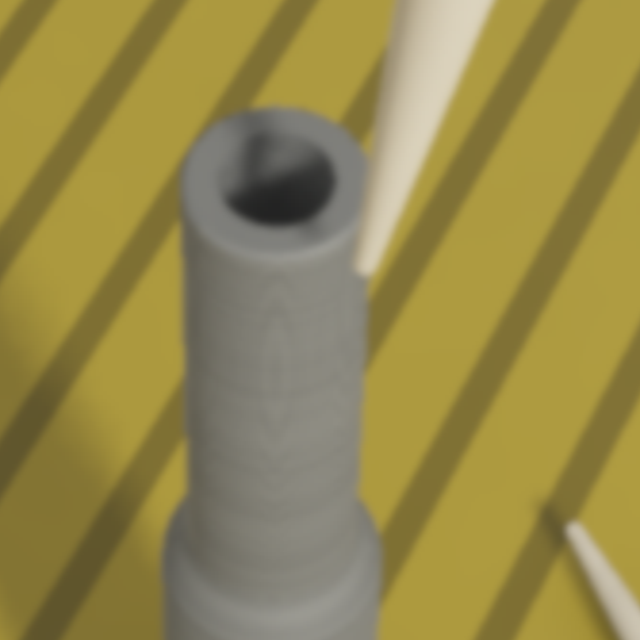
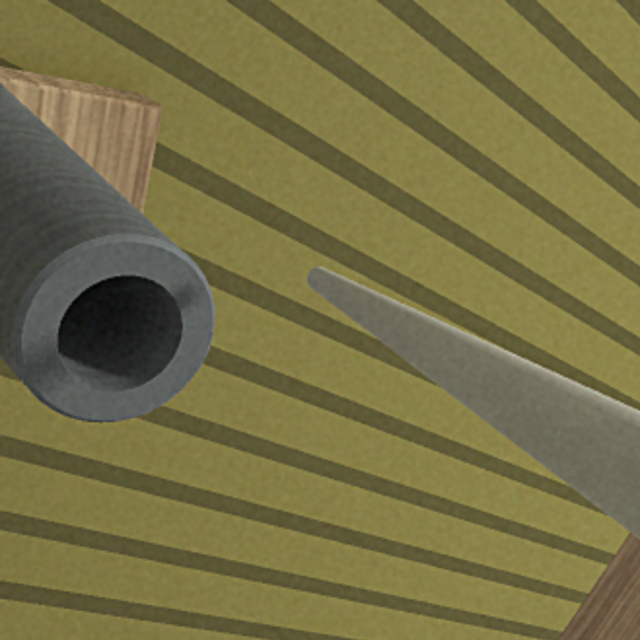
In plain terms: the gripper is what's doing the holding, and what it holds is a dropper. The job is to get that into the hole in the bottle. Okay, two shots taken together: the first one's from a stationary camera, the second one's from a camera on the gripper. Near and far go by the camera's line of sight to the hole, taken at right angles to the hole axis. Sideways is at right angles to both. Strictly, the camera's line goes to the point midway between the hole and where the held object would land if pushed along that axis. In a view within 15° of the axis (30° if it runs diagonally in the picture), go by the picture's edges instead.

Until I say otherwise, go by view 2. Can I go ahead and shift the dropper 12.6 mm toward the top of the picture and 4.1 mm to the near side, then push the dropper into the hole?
Not yet. That move goes the wrong way. Swing the dropper's back end 6° toward the bottom of the picture and 5° to the far side, pivoting on its tip. Shift the dropper 12.6 mm toward the bottom of the picture and 4.1 mm to the near side. Then slide it straight in.

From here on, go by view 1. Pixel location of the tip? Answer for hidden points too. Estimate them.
(364, 264)

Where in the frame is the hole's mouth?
(276, 179)

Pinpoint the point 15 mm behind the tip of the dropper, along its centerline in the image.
(400, 141)

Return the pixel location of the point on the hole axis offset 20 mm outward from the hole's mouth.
(278, 10)

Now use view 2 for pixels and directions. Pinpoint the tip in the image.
(317, 278)

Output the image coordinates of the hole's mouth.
(121, 335)

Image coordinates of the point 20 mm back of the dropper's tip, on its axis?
(494, 383)

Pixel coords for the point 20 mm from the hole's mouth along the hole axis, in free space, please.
(273, 488)

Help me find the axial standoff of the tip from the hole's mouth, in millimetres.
5.3

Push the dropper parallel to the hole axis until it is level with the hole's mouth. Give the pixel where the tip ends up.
(278, 243)

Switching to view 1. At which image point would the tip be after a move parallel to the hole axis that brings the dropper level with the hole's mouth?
(362, 306)
